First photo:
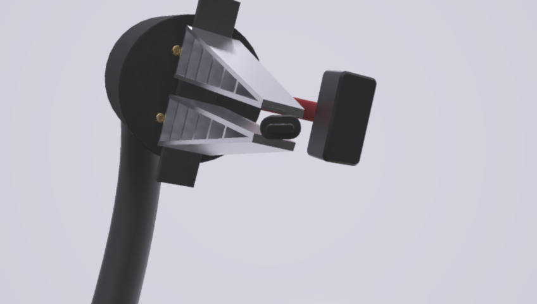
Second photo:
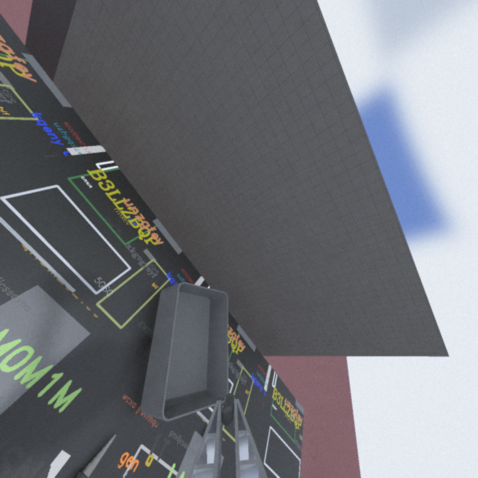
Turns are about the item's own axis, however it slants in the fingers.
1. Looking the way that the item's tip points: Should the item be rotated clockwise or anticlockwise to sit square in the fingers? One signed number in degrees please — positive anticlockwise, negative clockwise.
16.3
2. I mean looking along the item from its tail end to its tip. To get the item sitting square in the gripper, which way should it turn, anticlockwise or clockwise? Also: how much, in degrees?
16.3° anticlockwise
